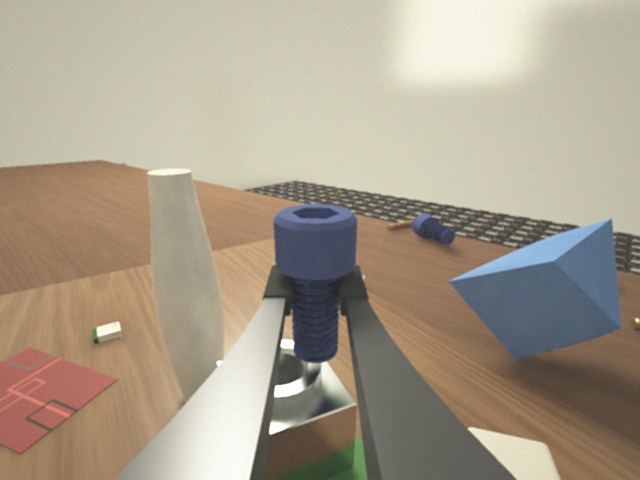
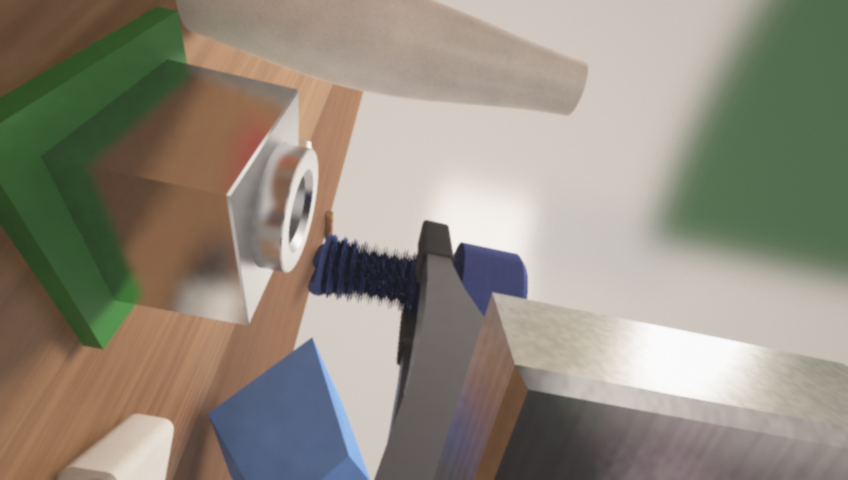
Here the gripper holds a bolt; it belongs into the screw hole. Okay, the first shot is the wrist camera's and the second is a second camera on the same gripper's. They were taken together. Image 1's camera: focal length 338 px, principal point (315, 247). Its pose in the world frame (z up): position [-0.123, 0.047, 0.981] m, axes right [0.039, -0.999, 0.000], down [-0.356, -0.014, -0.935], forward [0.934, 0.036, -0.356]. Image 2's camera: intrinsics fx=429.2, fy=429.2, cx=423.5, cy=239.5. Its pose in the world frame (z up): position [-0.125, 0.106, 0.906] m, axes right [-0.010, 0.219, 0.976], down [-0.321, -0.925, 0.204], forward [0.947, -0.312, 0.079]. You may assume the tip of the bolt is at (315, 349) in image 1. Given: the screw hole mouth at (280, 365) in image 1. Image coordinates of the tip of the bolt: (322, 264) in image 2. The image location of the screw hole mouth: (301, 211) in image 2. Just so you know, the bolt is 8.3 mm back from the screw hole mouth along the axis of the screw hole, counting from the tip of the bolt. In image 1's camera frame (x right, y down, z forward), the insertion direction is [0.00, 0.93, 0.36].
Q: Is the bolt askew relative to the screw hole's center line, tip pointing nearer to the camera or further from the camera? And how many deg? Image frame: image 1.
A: 0°
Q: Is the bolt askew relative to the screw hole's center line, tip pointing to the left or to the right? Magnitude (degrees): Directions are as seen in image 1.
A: 0°
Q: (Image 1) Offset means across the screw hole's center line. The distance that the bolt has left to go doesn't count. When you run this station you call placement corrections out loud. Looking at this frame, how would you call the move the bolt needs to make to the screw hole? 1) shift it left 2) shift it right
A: 1
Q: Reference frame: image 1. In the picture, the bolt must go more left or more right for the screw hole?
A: More left
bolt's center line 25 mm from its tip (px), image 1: (315, 298)
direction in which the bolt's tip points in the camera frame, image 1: [0.00, 0.93, 0.36]
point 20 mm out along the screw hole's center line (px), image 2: (369, 225)
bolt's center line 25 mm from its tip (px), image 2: (402, 280)
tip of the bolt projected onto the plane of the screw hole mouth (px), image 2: (295, 258)
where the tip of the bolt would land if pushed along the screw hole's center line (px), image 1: (315, 365)
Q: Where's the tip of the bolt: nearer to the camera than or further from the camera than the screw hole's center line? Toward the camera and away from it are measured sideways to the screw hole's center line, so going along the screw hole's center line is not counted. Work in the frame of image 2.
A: further
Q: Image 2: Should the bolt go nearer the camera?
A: Yes
